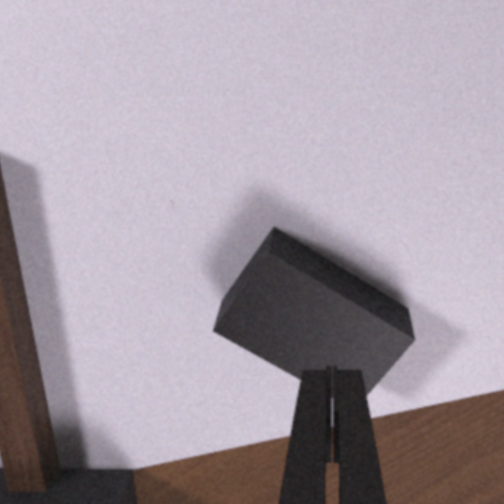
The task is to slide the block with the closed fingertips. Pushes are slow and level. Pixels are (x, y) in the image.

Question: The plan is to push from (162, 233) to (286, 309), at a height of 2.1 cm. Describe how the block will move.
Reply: It slides along with almost no turn.

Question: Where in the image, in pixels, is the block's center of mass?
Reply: (314, 319)
